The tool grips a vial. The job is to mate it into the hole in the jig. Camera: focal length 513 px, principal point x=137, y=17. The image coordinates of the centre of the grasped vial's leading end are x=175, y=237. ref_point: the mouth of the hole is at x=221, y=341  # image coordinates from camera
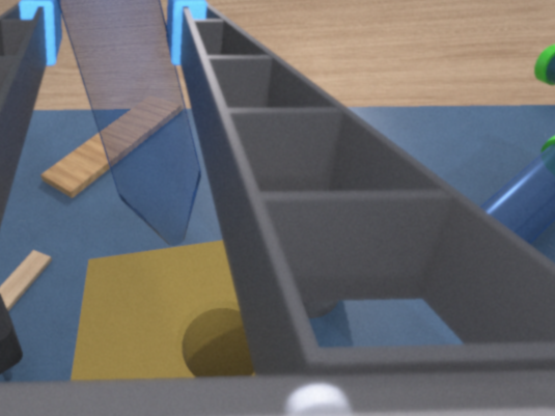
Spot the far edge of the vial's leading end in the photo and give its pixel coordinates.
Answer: x=173, y=230
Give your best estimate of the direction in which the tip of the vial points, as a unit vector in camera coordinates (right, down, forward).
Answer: [0.23, 0.91, 0.35]
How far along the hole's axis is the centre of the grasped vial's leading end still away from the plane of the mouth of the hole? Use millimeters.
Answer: 55.4 mm
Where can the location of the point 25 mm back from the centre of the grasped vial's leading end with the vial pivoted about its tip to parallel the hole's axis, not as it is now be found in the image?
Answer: x=160, y=180
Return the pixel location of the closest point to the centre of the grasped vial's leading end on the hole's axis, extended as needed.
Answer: x=196, y=232
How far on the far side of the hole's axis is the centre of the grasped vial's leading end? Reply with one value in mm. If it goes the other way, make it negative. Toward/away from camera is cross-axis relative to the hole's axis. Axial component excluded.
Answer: -0.2
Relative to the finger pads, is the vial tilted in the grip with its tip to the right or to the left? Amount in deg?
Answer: 14° right
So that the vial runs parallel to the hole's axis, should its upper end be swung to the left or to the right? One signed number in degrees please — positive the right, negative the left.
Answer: +1
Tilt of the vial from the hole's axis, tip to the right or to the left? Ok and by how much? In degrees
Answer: 1° right
